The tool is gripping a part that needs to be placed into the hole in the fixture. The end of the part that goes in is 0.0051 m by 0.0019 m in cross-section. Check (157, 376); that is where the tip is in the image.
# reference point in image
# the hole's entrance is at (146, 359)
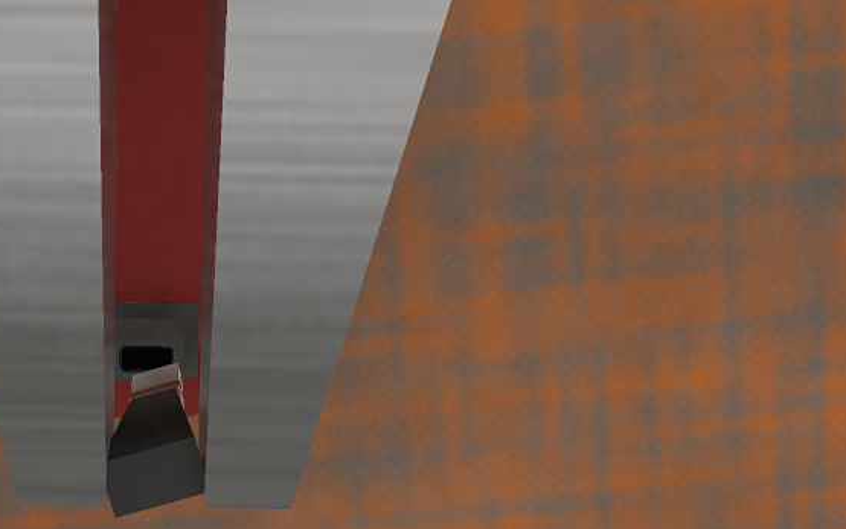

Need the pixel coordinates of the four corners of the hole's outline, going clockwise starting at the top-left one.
(121, 348), (171, 349), (171, 370), (121, 369)
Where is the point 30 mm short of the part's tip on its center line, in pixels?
(155, 447)
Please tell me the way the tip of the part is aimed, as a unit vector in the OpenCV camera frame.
[0.01, -0.20, 0.98]
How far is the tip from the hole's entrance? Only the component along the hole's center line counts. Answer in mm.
Hard to tell from nearly end-on: roughly 7 to 22 mm. A side view would settle it.
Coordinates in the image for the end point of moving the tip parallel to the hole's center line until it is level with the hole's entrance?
(158, 361)
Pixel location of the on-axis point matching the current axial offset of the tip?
(144, 374)
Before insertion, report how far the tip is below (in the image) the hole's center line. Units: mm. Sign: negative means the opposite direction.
0.2
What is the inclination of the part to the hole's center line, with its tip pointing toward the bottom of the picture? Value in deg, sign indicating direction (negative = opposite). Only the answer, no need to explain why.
-1.4
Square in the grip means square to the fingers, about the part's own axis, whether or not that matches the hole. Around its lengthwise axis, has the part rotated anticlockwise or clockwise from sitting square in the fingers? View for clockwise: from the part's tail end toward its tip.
Anticlockwise
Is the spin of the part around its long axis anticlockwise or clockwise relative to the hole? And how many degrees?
Anticlockwise, 17.2°
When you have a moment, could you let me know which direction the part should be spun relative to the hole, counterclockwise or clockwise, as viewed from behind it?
Clockwise
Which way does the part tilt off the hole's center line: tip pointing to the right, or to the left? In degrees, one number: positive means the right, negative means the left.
-0.3
